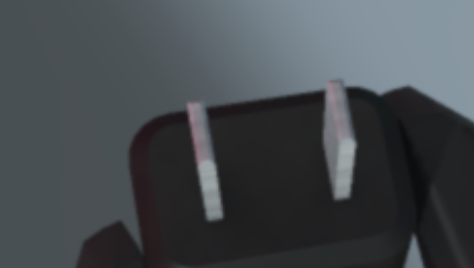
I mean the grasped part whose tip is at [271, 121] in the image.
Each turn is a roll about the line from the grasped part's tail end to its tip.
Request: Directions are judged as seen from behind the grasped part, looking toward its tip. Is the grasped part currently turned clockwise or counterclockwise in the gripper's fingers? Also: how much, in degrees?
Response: 18 degrees counterclockwise

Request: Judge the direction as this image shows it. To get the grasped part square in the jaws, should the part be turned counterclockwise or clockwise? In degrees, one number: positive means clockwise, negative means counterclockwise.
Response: -18
